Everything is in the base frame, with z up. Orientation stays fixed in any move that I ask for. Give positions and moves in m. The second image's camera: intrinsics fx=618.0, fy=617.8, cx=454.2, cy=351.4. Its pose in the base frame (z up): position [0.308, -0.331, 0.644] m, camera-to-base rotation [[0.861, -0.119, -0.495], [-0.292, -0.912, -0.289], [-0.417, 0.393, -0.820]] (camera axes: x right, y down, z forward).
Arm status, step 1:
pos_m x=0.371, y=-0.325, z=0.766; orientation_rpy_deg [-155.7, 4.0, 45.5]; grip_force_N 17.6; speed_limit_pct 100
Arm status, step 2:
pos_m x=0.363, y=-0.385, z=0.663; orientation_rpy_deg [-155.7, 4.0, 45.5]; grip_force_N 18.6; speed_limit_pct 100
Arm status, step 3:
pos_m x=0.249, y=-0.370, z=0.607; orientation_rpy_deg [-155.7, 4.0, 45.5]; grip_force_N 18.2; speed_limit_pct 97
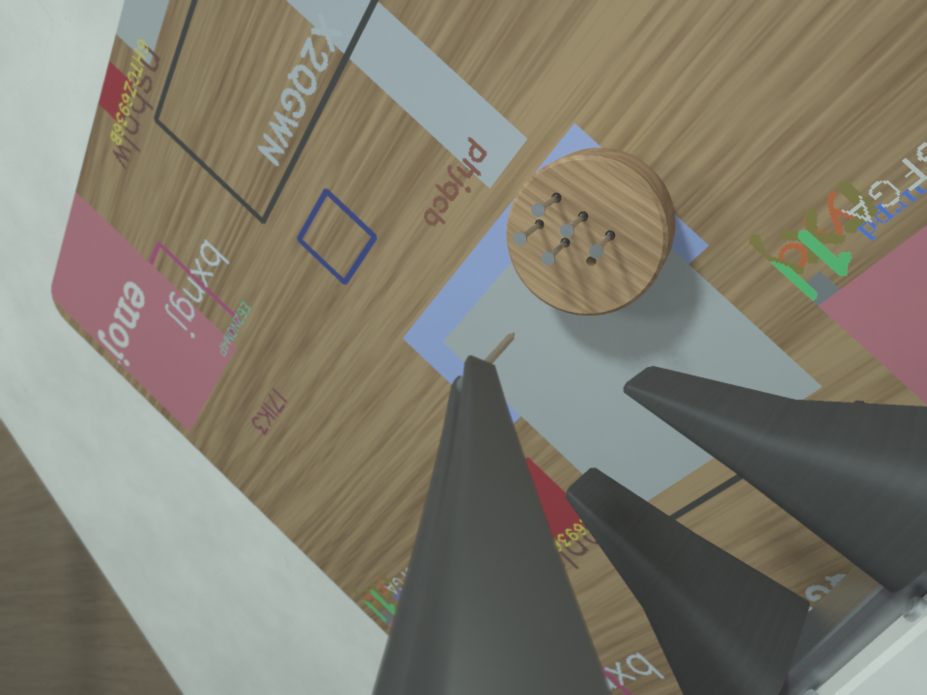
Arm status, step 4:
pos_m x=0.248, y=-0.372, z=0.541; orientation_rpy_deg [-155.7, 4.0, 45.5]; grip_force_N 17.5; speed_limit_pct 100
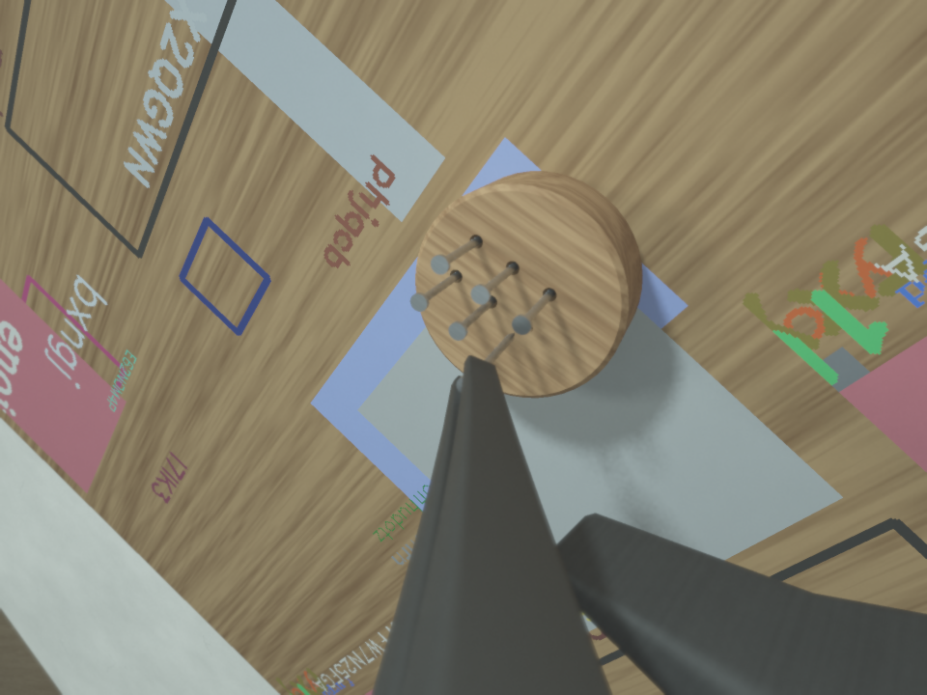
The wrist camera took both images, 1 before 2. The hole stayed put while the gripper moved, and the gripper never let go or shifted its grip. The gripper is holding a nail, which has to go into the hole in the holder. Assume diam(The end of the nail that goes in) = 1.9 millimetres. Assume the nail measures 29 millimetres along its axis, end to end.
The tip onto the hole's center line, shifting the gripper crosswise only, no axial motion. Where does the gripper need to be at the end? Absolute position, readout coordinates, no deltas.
x=0.250, y=-0.372, z=0.541
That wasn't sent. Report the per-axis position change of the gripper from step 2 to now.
x=-0.115, y=0.013, z=-0.122
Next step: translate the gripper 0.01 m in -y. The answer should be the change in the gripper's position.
x=0.000, y=-0.010, z=0.000
